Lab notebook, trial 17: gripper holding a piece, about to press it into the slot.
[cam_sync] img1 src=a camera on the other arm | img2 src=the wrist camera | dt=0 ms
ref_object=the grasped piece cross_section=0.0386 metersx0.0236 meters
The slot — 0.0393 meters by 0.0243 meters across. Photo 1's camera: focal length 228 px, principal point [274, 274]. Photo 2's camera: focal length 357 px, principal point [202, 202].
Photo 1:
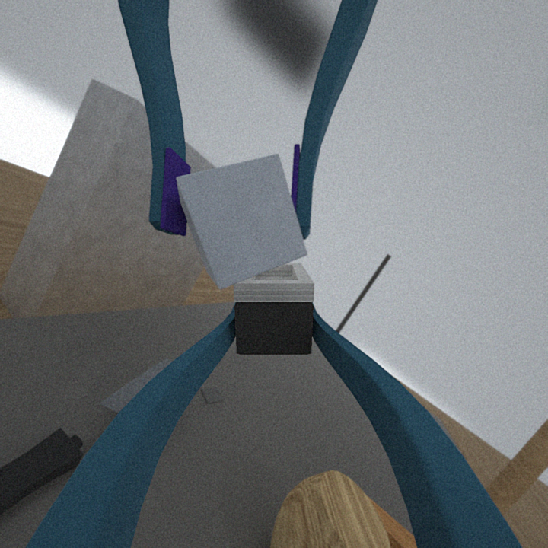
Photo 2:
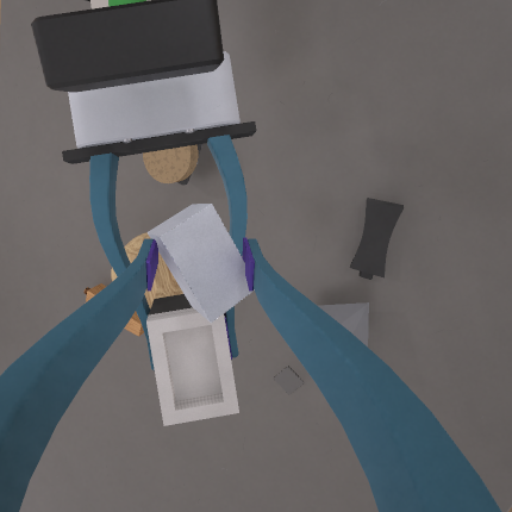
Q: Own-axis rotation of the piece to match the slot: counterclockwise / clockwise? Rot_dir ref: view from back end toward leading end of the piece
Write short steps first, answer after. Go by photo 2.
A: Across its leading end, its midline runs from [169, 269] to [213, 240]
Matched to the slot, that would run from [166, 260] to [216, 249]
So it's rolled about 21° counterclockwise
=> Clockwise
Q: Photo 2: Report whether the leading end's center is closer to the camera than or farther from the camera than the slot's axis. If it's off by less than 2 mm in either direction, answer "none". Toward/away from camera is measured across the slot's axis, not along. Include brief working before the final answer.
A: Photo 2: leading end at [191, 254], slot at [193, 367]
Photo 1: leading end at [247, 265], slot at [273, 271]
Let g be the gap along the axis, d the offset away from photo 2's camera, and s the offset to the right in photo 2
s ≈ -0.4 mm
In photo 2 it looks -45.5 mm out along the axis: 0.45 g + 0.89 d = -45.5
In photo 1 it looks 1.8 mm out along the axis: 0.98 g + 0.21 d + 0.03 s = 1.8
Solving: g = 14.4 mm, d = -58.4 mm
=> Closer
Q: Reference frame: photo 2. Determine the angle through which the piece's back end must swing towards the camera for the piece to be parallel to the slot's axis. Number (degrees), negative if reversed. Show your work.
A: Leading end at [191, 254]
20 mm back along its center line: [207, 261]
If it were straight, that would be at [191, 264]
The difference has a component of 2.4 px closer to the camera
At about 2.54 px/mm, that's 2.4 / 2.54 = 0.9 mm
Its back end leans asin(0.9 / 20) = 3° that way, so its leading end points farther from the camera
=> -3
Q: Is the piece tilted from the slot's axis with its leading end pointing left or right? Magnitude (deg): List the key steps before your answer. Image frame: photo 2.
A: Leading end at [191, 254]
20 mm back along its center line: [207, 261]
If it were straight, that would be at [191, 264]
The difference has a component of 15.4 px right
At about 2.56 px/mm, that's 15.4 / 2.56 = 6.0 mm
Its back end leans asin(6.0 / 20) = 17° that way, so its leading end points left
=> 17 degrees left
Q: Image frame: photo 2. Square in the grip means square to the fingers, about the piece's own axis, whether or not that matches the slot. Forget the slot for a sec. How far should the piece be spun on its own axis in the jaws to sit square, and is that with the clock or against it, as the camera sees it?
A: 31 degrees with the clock
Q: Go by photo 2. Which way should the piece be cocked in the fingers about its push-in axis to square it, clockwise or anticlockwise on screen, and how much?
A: clockwise, 31°
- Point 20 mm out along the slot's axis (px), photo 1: [273, 236]
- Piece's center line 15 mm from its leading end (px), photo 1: [231, 220]
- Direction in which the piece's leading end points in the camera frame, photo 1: [0.30, 0.93, 0.22]
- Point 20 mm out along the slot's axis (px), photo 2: [193, 390]
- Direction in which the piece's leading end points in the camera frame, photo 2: [-0.33, 0.01, 0.94]
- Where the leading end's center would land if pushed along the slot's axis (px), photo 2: [191, 249]
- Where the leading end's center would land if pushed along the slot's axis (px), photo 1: [248, 308]
